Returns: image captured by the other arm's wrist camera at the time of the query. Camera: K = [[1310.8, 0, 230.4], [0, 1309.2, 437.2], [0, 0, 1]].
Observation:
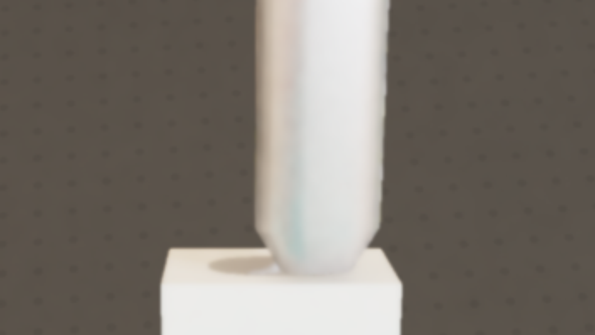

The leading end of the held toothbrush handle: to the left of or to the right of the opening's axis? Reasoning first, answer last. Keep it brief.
Leading end at (316, 269), opening at (278, 265)
Gap along the axis ≈ 0.5 mm
Pushed straight in, it lands at (316, 273)
Its miss has a component of 38.2 px to the right
Scale that way ≈ 10.55 px/mm
Offset = 38.2 / 10.55 = 3.6 mm
So: Right
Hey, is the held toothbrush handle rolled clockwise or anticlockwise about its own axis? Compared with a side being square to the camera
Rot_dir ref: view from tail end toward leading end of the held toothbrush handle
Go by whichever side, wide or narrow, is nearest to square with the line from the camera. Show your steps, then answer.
Across its leading end, its midline runs from (280, 270) to (351, 267)
Square to the camera, that would run from (279, 268) to (353, 269)
So it's rolled about 18° anticlockwise
So: Anticlockwise
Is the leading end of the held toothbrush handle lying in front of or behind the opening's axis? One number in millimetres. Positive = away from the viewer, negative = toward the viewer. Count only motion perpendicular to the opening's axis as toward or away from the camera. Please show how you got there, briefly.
Leading end at (316, 269), opening at (278, 265)
Gap along the axis ≈ 0.5 mm
Pushed straight in, it lands at (316, 273)
Its miss has a component of 7.8 px toward the viewer
Scale that way ≈ 2.09 px/mm
Offset = 7.8 / 2.09 = 3.7 mm
So: -3.7
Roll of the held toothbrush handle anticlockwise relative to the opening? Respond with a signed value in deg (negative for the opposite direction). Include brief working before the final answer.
Across its leading end, its midline runs from (280, 270) to (351, 267)
Matched to the opening, that would run from (279, 268) to (353, 269)
So it's rolled about 14° anticlockwise
So: 14
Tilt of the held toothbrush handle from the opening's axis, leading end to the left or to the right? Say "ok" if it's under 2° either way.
ok
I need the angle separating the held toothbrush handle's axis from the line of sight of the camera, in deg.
77°
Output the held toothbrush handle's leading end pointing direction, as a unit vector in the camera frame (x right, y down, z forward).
[0.00, 0.94, 0.34]
